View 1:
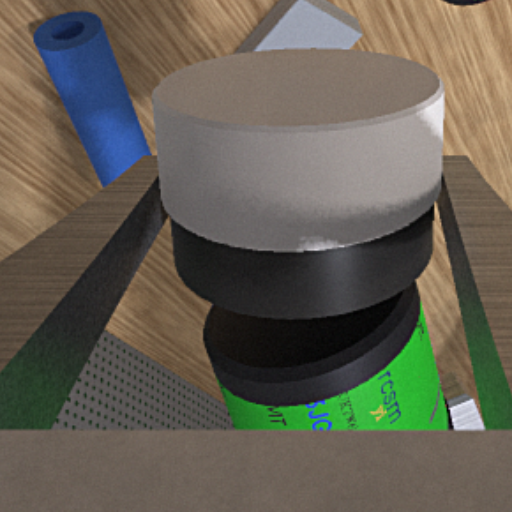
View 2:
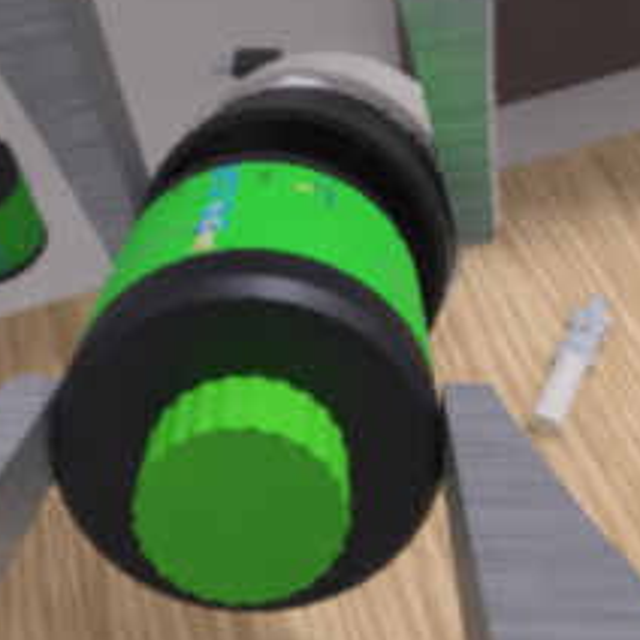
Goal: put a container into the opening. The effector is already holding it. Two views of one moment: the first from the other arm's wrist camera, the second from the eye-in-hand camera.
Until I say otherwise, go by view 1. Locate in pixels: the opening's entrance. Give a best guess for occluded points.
(305, 239)

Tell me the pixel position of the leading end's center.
(307, 291)

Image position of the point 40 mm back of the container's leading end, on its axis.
(344, 413)

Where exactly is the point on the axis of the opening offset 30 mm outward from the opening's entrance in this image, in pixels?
(308, 344)

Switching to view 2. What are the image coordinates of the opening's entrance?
(288, 261)

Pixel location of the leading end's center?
(268, 289)

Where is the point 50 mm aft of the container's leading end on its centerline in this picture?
(250, 437)

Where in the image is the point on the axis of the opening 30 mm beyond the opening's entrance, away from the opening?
(243, 330)

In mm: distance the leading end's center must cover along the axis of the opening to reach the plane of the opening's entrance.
14.2 mm

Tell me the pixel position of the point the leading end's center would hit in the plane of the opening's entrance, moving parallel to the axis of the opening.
(287, 259)

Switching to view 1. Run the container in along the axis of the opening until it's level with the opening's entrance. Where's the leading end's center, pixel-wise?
(306, 240)

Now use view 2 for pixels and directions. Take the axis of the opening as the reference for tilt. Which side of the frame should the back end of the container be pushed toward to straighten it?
Left

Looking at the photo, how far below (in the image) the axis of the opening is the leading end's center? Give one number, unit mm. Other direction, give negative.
-0.5

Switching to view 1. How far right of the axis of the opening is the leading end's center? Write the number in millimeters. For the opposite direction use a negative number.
0.0

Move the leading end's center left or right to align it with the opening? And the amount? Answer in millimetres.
0.0 mm
